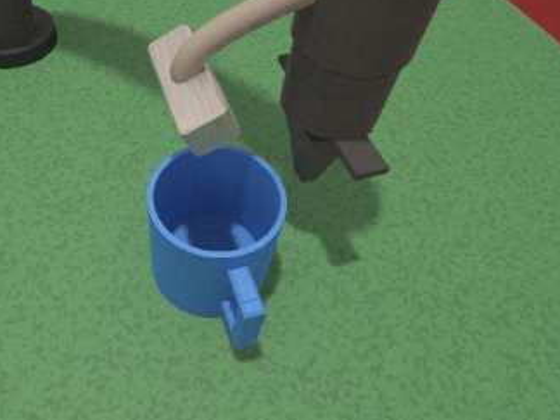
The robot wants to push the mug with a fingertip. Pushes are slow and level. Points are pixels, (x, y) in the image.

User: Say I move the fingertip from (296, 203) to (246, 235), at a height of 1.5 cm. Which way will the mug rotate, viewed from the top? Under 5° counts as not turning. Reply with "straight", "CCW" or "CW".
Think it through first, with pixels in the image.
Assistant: In the image, it goes mostly left.
The center of mass is at (214, 244). Projected to the push's height, it's at (212, 259).
The push's line passes through the center of mass.
Pushing left, through the center of mass, slides it with almost no turn.
Answer: straight
